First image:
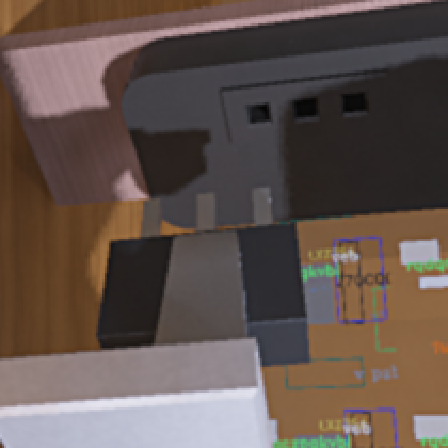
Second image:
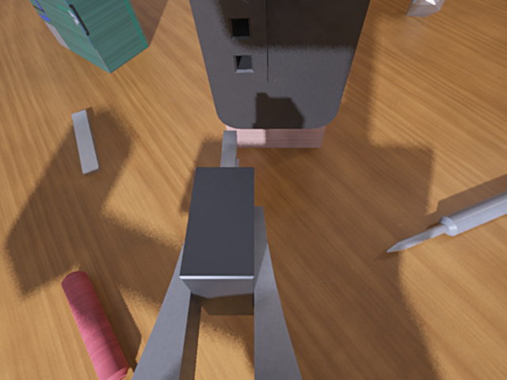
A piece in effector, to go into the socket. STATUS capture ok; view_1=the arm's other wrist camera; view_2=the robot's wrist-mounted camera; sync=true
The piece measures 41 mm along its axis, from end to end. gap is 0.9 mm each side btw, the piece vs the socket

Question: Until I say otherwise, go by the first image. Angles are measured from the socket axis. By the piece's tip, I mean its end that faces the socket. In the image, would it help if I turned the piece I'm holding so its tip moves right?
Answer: Yes
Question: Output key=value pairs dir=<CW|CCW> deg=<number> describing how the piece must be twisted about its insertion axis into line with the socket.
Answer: dir=CCW deg=3
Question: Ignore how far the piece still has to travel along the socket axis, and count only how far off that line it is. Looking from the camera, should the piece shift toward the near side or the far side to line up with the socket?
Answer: Near side
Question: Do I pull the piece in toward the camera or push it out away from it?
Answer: Pull it in toward the camera, 2.6 mm.
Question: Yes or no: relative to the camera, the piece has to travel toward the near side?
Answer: Yes
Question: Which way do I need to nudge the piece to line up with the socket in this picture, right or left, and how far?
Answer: Right, 21.1 mm
